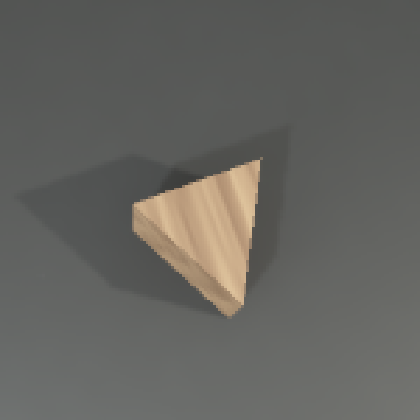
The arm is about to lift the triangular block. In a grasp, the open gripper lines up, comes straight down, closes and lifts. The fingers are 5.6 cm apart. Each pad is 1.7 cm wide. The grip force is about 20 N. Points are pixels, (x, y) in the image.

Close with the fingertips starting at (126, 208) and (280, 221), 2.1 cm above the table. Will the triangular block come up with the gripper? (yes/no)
yes
